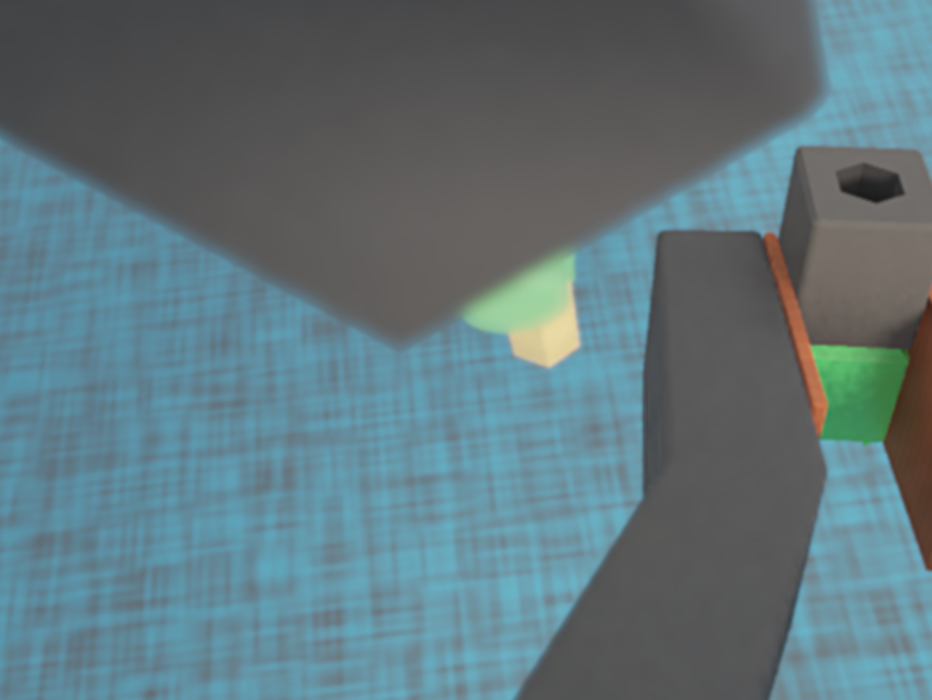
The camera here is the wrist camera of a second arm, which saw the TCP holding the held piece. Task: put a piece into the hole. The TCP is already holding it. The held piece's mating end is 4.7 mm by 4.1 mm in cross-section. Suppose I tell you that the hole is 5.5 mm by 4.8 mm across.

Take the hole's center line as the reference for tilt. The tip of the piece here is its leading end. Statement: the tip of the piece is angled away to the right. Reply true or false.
true

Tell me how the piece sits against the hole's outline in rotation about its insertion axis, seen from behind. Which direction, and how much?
Counterclockwise, 7.2 degrees

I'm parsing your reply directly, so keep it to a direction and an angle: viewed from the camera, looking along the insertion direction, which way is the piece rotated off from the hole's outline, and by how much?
counterclockwise 7.2°

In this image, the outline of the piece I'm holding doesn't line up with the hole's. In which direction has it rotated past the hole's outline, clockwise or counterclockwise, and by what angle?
Counterclockwise, 7.2°.

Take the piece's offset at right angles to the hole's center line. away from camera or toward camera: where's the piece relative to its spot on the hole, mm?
toward camera, 23.6 mm

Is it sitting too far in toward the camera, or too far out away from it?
Too far in toward the camera

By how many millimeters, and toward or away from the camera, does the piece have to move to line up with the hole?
23.6 mm away from the camera.

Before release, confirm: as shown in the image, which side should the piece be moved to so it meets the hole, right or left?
Right

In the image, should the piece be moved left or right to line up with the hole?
Right

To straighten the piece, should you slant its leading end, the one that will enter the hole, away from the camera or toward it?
toward

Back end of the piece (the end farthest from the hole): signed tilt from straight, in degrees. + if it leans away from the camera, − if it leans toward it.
-22.7°

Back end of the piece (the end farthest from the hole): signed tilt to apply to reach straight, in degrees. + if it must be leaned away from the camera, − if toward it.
22.7°
